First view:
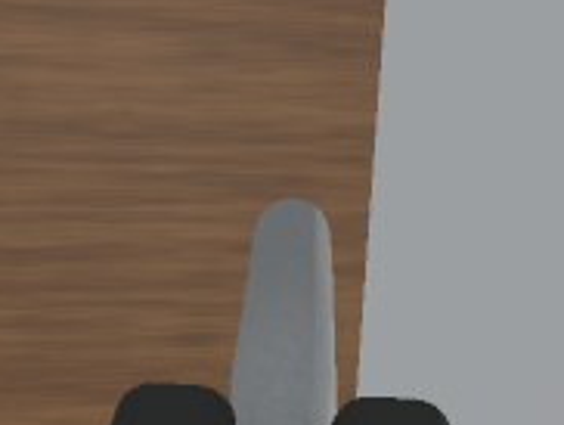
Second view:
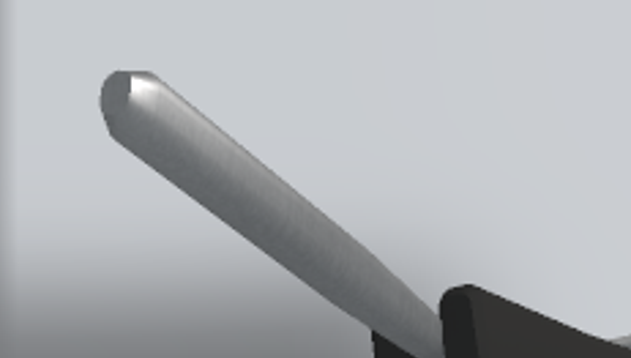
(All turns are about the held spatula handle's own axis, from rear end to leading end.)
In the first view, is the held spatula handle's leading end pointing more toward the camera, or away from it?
away

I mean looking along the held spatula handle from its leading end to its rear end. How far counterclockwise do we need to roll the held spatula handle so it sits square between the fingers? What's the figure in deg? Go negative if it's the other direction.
9

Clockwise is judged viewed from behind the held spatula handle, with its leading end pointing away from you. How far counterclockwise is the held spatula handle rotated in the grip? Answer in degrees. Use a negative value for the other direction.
9

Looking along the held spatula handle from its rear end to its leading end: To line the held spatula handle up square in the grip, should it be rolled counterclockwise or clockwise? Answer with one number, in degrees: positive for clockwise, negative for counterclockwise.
9
